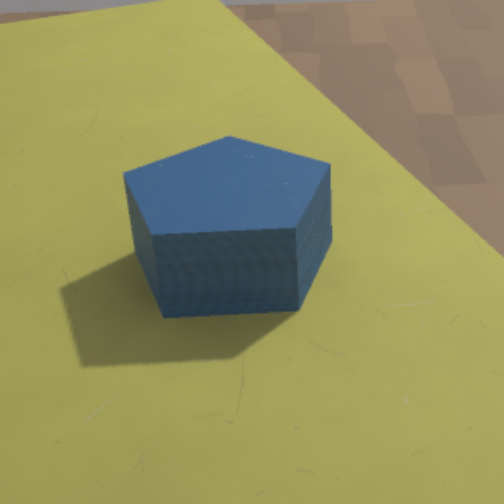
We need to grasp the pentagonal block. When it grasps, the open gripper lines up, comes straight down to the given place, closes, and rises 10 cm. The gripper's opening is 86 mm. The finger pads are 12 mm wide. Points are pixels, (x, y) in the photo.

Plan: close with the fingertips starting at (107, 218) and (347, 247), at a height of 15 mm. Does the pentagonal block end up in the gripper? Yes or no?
Yes
